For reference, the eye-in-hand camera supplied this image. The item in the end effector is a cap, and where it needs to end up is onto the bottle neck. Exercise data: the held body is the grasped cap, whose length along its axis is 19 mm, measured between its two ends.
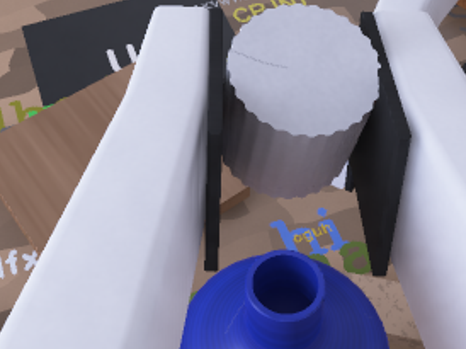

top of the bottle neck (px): (285, 283)
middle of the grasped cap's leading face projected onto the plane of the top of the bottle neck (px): (277, 271)
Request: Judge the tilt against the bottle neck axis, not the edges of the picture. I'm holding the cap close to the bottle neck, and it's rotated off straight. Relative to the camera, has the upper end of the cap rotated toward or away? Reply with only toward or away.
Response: toward
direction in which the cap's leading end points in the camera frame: [-0.05, 0.51, 0.86]
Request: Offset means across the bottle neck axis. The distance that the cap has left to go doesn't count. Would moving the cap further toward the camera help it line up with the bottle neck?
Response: Yes
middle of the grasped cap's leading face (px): (282, 136)
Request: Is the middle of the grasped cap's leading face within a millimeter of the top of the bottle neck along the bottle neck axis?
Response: no
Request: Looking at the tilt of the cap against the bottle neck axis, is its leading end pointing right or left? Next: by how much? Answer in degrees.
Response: left, 7.2°
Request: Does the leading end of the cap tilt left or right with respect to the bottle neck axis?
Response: left
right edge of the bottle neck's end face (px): (325, 286)
